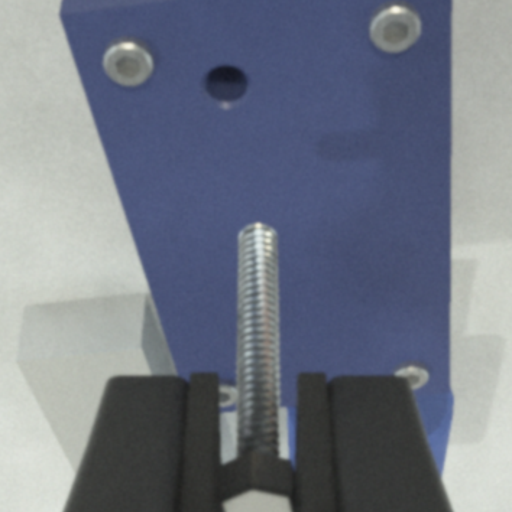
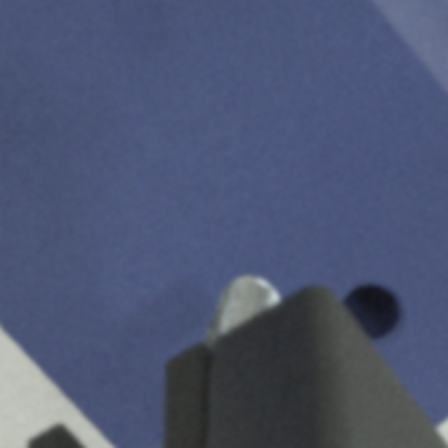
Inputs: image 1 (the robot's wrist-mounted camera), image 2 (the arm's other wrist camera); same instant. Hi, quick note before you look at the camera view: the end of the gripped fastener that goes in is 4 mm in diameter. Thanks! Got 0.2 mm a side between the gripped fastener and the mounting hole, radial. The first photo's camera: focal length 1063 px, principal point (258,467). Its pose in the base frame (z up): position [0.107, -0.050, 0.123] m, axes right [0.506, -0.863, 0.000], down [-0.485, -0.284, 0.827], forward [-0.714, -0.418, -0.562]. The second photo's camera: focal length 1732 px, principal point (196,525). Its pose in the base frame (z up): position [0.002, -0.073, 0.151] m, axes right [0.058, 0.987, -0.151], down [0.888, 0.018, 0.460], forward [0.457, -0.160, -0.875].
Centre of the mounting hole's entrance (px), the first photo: (226,86)
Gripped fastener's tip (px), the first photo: (258,236)
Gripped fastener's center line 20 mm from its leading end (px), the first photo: (258,391)
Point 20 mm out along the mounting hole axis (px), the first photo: (222,224)
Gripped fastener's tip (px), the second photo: (250,303)
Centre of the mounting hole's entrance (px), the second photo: (369,314)
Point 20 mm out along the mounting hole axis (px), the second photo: (349,425)
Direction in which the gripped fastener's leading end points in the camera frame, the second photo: [0.15, -0.46, 0.88]
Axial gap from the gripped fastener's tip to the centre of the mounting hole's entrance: 0.0128 m
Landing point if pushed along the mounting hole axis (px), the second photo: (272,242)
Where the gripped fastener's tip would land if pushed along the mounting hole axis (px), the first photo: (258,153)

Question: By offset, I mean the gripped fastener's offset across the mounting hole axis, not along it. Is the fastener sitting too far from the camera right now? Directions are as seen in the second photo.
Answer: No

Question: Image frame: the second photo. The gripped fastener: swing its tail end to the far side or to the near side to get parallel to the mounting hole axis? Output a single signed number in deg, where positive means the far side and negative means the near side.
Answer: 0

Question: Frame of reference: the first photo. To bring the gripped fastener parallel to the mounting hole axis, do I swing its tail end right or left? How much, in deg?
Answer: 0 degrees
